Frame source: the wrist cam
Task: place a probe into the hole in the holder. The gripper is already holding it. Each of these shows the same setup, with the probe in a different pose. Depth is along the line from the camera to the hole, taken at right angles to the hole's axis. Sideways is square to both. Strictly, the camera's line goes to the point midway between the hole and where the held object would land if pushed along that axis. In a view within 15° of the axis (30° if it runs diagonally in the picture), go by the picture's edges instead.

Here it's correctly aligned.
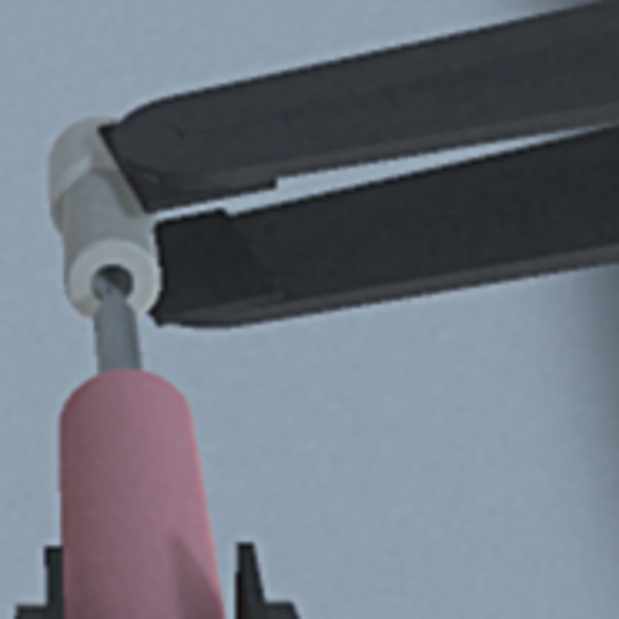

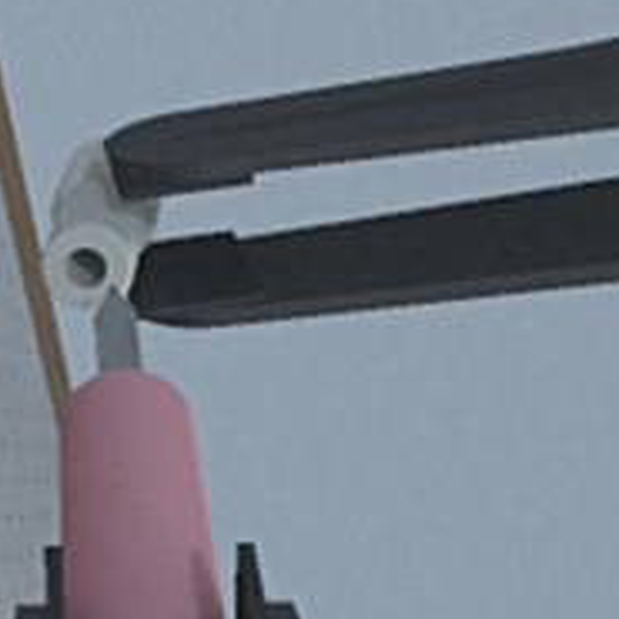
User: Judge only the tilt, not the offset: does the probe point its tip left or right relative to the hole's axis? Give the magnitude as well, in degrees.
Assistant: left, 10 deg

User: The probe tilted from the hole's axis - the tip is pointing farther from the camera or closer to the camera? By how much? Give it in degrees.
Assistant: closer, 5 deg

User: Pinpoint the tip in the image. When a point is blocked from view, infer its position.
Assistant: [112, 287]

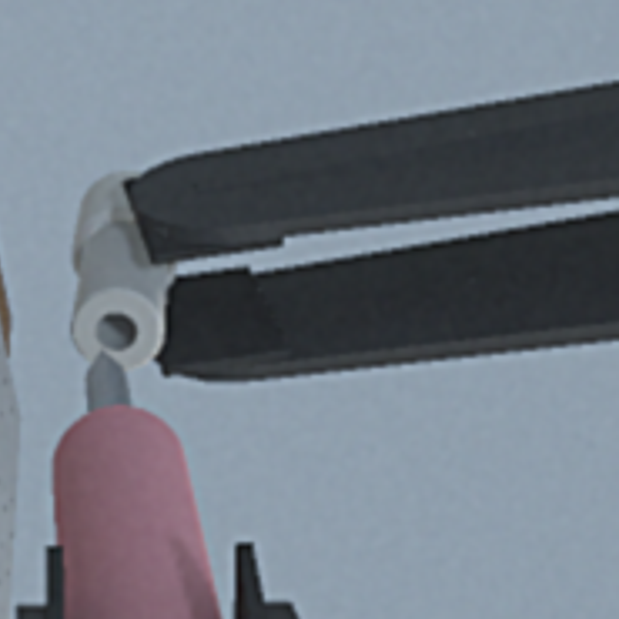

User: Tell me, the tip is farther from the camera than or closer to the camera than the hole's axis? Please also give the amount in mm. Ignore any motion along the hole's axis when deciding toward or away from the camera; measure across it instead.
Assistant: 0 mm

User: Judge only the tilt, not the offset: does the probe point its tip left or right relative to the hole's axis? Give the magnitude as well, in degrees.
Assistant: left, 6 deg

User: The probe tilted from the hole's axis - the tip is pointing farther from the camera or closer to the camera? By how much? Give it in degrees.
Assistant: farther, 6 deg

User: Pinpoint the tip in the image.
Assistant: [102, 353]

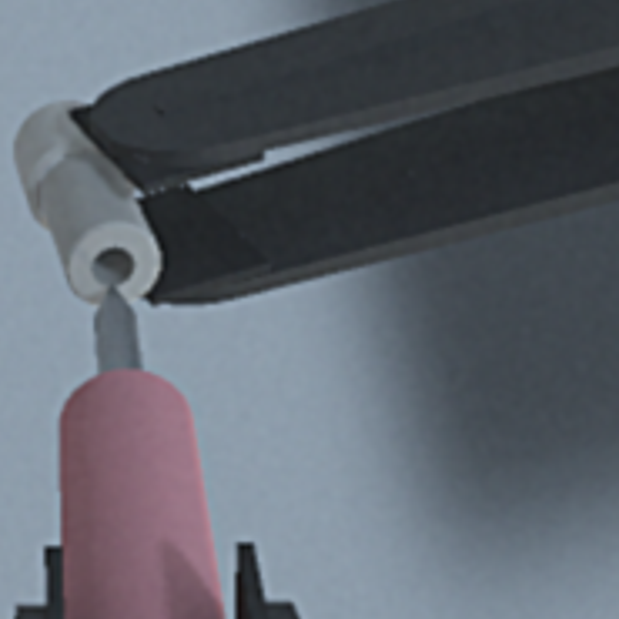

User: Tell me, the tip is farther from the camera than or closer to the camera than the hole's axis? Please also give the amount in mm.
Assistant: farther, 2 mm

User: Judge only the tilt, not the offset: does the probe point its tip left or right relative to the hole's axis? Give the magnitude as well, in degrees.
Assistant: right, 8 deg

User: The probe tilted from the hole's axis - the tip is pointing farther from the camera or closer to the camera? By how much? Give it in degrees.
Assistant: farther, 3 deg

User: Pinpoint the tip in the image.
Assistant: [112, 287]

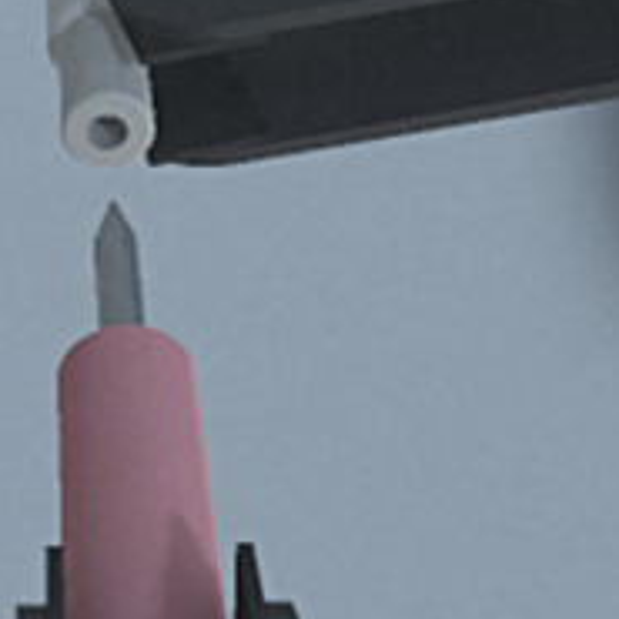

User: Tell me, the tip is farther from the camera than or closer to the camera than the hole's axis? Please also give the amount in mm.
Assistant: 0 mm

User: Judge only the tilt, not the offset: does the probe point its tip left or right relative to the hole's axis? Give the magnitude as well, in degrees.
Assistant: 0 deg

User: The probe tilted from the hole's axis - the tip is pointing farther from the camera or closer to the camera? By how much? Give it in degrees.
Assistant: 0 deg

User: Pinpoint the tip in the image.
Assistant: [112, 202]
